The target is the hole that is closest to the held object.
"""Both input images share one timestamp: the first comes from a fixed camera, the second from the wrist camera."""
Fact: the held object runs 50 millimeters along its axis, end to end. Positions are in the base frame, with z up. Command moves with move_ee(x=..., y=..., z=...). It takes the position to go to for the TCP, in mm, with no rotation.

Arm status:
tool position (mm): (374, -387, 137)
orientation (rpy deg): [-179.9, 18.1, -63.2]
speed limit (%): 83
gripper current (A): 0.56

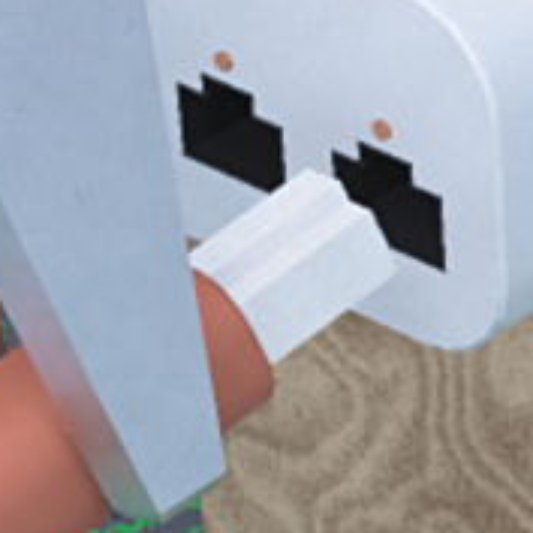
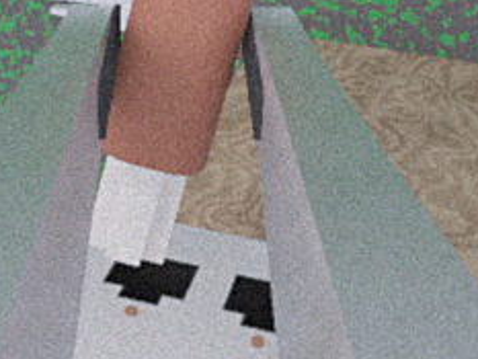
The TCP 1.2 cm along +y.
move_ee(x=374, y=-375, z=137)
